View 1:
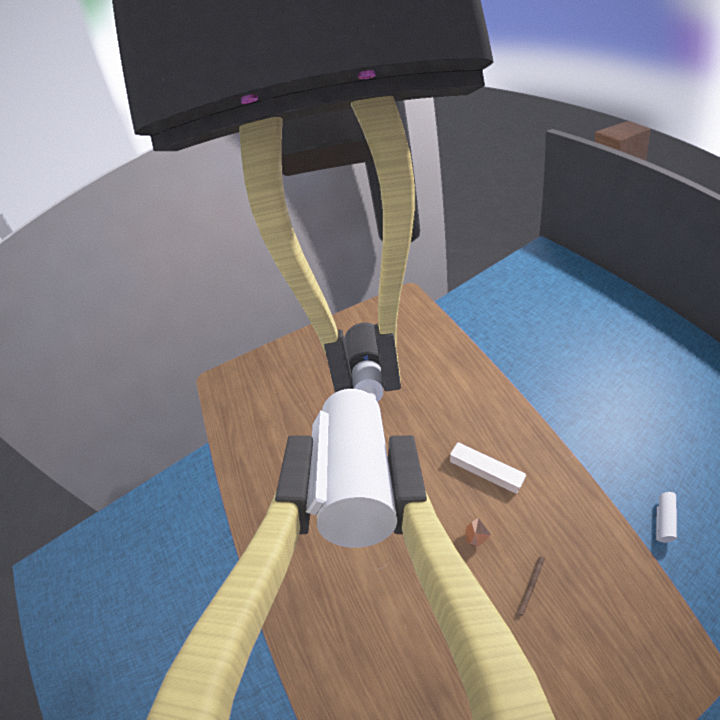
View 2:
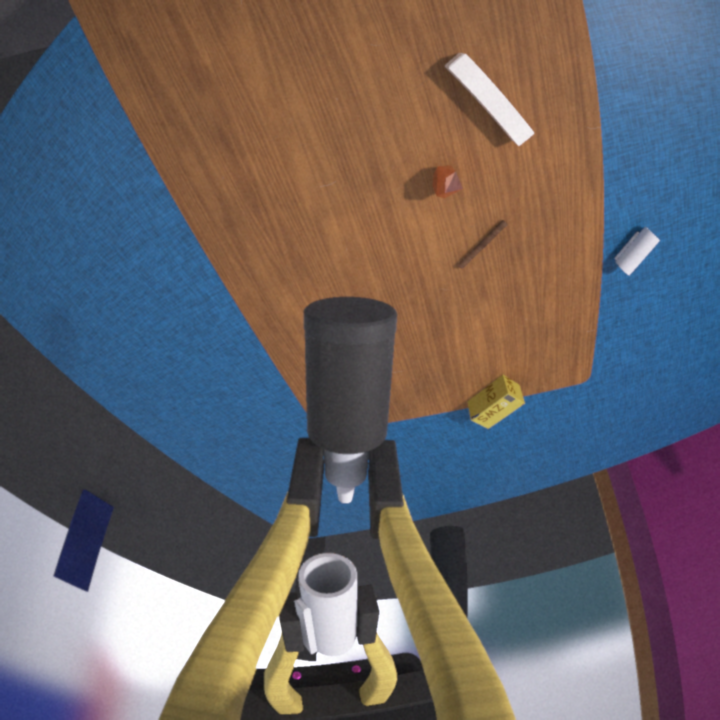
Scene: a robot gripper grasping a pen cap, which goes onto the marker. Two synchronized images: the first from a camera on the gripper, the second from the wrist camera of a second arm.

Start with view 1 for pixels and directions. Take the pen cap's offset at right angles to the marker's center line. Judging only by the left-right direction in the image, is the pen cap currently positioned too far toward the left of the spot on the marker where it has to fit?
Yes

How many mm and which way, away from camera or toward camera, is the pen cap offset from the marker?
12 mm toward the camera.

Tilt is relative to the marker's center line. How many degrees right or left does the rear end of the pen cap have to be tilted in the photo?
2° left.

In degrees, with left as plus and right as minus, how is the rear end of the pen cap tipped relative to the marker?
-2°
